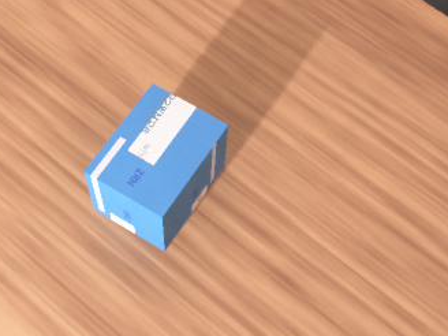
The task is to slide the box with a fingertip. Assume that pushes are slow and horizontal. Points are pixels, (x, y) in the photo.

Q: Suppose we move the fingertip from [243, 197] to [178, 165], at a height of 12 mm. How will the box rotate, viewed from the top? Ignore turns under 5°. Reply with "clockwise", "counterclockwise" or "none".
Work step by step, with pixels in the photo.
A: In the photo, it goes mostly left.
The center of mass is at [158, 168]. Projected to the push's height, it's at [159, 177].
The push's line passes above the center of mass.
Pushing left, above the center of mass, turns it counterclockwise.
Answer: counterclockwise
